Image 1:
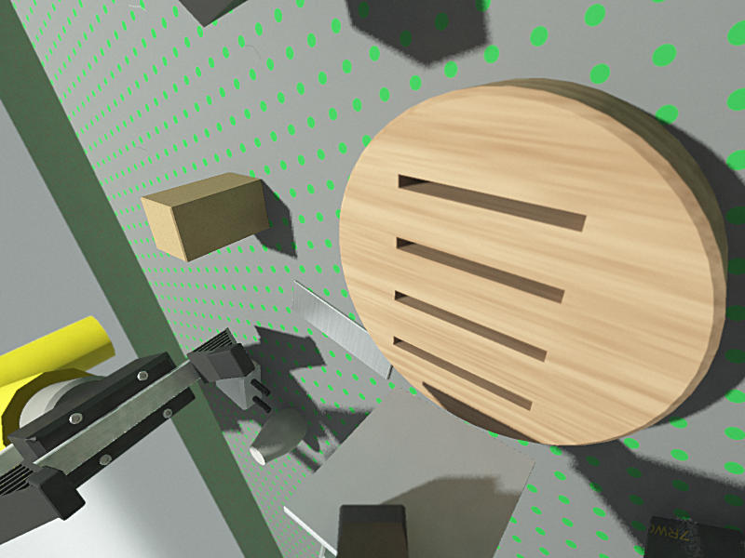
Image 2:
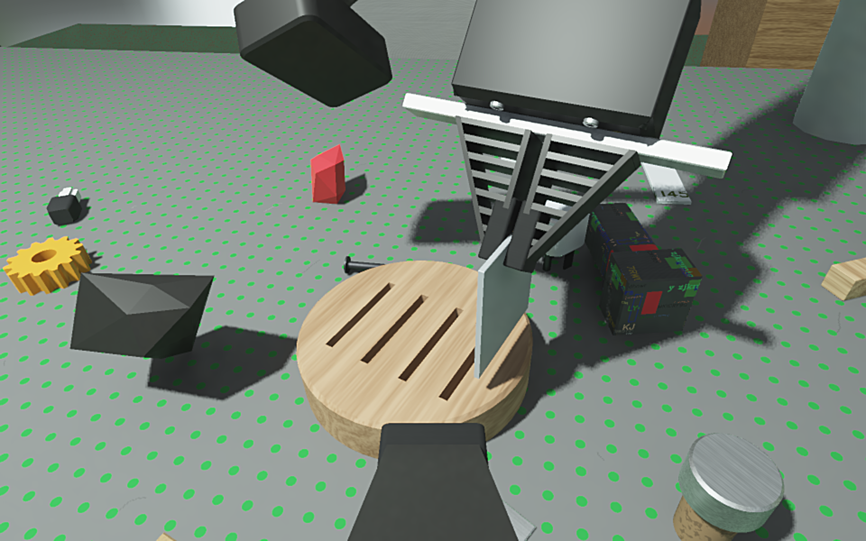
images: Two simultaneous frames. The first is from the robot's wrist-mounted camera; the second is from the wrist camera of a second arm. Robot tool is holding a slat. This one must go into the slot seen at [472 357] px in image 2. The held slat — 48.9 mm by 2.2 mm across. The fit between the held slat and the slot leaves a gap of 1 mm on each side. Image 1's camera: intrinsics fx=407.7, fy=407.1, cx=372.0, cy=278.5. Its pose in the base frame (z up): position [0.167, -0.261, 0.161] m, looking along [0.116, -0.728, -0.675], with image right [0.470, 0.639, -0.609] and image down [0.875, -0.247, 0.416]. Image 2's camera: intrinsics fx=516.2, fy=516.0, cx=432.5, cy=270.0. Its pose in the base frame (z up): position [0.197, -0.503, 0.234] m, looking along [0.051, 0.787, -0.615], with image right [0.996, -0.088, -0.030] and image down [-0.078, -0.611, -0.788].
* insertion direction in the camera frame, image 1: [0.61, -0.42, 0.68]
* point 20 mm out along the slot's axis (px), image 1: [424, 407]
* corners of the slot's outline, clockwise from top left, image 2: [493, 321], [501, 324], [447, 401], [438, 396]
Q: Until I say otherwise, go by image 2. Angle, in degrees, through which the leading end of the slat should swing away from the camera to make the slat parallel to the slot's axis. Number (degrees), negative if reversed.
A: +1
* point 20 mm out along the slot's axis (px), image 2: [472, 324]
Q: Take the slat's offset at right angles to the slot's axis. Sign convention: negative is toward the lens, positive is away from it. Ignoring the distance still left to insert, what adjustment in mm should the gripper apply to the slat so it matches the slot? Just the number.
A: -2.5
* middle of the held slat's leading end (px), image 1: [459, 421]
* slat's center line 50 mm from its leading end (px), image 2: [511, 243]
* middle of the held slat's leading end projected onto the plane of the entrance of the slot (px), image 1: [472, 403]
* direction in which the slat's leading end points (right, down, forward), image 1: [0.60, -0.42, 0.68]
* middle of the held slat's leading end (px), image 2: [502, 340]
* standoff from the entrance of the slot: 0.0096 m
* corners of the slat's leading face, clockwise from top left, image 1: [396, 385], [536, 460], [534, 464], [396, 389]
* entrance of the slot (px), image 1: [455, 370]
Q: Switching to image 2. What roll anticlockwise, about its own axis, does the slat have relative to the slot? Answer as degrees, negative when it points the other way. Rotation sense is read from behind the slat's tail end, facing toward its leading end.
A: 0
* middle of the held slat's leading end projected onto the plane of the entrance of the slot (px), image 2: [501, 355]
